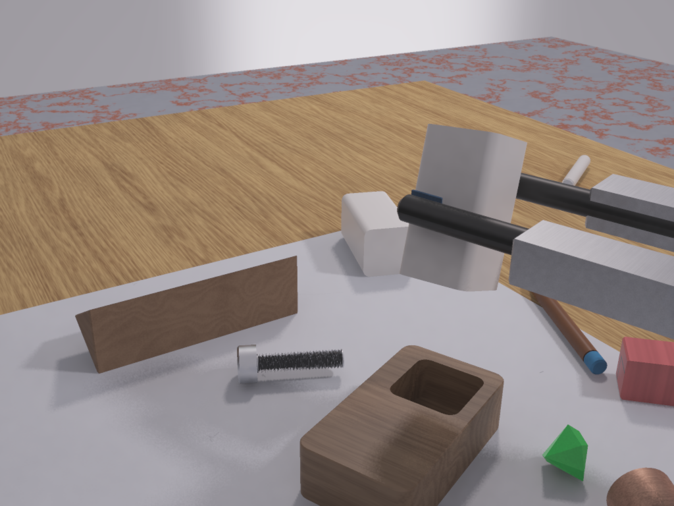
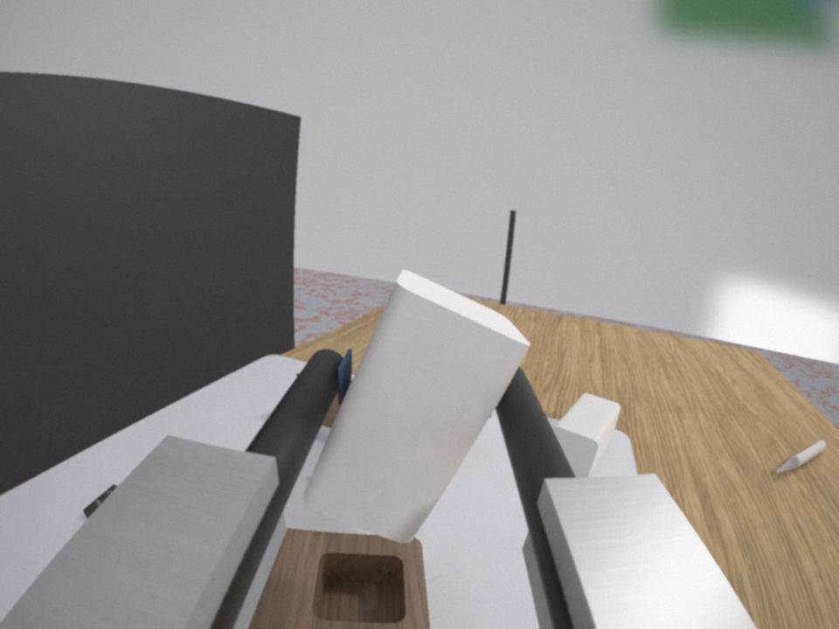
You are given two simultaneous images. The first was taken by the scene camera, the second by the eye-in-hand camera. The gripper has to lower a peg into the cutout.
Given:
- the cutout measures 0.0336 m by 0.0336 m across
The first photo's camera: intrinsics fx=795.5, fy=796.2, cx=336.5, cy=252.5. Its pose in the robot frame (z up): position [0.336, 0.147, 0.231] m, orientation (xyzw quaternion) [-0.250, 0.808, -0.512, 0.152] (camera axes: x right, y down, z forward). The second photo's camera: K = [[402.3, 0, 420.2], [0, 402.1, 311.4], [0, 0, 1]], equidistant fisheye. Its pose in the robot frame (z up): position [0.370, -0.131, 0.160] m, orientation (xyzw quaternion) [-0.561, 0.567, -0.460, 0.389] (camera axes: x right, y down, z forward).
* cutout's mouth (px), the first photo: (437, 385)
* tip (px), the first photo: (448, 281)
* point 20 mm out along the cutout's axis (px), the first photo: (440, 347)
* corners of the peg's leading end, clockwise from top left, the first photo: (395, 272), (434, 272), (500, 290), (464, 291)
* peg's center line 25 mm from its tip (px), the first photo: (459, 223)
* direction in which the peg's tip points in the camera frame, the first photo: [-0.18, 0.98, 0.11]
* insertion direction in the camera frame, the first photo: [-0.01, 0.90, 0.43]
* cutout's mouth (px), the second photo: (360, 586)
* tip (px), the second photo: (364, 491)
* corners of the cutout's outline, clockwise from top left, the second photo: (320, 551), (403, 555), (406, 623), (310, 618)
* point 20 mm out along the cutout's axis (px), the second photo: (358, 555)
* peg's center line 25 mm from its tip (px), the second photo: (398, 427)
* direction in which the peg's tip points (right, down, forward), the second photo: [-0.42, 0.89, 0.19]
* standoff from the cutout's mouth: 5.16 cm
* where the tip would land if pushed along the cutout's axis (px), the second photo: (365, 587)
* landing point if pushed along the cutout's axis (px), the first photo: (440, 383)

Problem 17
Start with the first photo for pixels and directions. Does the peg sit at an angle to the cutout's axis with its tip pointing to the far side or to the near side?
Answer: near side

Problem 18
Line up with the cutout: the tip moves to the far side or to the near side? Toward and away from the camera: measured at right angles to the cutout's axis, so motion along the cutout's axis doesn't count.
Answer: near side

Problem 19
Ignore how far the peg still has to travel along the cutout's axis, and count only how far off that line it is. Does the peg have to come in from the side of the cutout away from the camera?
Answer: Yes

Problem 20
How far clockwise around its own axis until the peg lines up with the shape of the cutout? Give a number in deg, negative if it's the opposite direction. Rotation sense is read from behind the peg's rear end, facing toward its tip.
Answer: -5.3

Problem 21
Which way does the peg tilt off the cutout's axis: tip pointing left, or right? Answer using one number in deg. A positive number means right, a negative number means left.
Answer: -6.7

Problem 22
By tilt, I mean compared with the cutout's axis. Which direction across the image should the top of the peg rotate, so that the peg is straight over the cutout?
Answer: Left

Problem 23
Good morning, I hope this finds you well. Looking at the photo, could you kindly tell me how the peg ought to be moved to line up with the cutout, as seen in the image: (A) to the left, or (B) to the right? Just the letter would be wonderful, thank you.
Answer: A

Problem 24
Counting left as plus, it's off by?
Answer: -1.3 mm

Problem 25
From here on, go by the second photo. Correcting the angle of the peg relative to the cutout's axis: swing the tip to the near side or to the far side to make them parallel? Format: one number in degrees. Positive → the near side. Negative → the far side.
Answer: -1.0

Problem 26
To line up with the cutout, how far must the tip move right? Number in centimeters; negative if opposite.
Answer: -0.21

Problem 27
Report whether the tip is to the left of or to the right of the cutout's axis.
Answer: right
